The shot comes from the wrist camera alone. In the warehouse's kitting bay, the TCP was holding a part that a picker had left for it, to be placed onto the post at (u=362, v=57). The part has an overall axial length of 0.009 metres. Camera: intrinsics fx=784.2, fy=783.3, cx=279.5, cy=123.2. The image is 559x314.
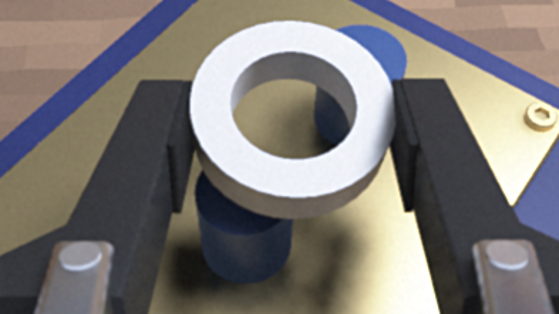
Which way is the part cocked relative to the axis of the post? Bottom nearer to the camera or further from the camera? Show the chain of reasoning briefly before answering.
Bottom at [290, 129]
10 mm back along its center line: [294, 99]
If it were straight, that would be at [291, 95]
The difference has a component of 3.7 px nearer to the camera
At about 4.75 px/mm, that's 3.7 / 4.75 = 0.8 mm
Its top leans asin(0.8 / 10) = 5° that way, so its bottom points further from the camera
Answer: Further
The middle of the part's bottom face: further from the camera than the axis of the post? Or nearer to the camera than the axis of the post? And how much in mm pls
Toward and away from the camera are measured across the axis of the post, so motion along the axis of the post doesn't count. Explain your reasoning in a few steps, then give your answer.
Bottom at [290, 129], post at [362, 57]
Gap along the axis ≈ 3.4 mm
Pushed straight on, it lands at [289, 140]
Its miss has a component of 89.7 px nearer to the camera
Scale that way ≈ 4.19 px/mm
Offset = 89.7 / 4.19 = 21.4 mm
Answer: Nearer, 21.4 mm
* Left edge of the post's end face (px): [318, 53]
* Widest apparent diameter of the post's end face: 89 px
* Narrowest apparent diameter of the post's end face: 67 px
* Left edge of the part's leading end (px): [193, 116]
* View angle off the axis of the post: 41 deg
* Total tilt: 6 deg
